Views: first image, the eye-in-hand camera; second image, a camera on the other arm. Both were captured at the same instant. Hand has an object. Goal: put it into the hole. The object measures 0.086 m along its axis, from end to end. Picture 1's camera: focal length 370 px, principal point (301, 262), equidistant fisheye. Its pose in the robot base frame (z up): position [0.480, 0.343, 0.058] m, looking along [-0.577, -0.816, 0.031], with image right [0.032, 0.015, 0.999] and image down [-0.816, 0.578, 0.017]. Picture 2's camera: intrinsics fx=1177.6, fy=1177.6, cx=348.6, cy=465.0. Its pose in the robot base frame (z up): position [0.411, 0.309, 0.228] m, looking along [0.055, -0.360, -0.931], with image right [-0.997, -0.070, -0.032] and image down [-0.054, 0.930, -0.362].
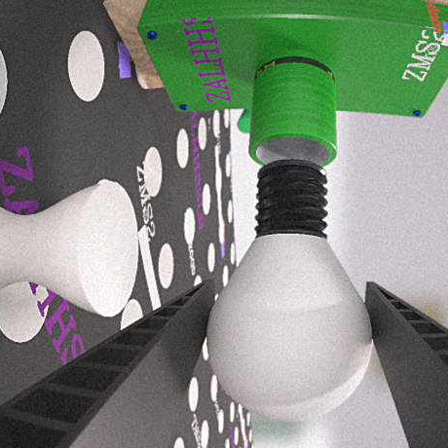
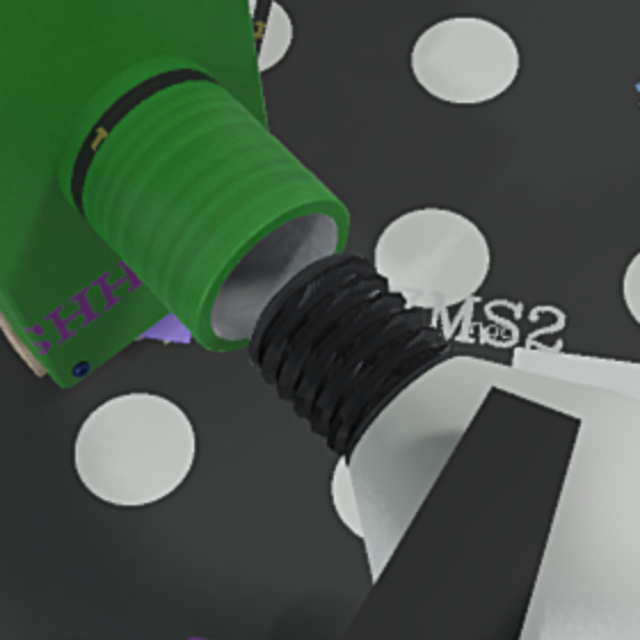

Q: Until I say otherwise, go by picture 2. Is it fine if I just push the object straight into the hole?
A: Yes. It's lined up and straight, so slide it straight in.
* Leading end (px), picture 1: (292, 173)
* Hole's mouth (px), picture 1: (292, 154)
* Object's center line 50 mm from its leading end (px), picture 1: (289, 313)
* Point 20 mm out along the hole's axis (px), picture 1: (291, 205)
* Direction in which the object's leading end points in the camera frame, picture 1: [0.01, -0.99, 0.17]
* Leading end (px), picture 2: (304, 308)
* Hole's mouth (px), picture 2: (275, 278)
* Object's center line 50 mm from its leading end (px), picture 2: (518, 527)
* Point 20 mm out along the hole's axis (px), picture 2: (355, 360)
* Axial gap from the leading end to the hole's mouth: 7.5 mm
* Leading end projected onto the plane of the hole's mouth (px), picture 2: (275, 278)
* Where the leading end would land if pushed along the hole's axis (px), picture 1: (292, 154)
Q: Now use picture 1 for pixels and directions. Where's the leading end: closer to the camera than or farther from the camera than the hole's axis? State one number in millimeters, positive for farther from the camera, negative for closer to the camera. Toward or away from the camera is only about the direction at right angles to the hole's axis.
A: 0.0
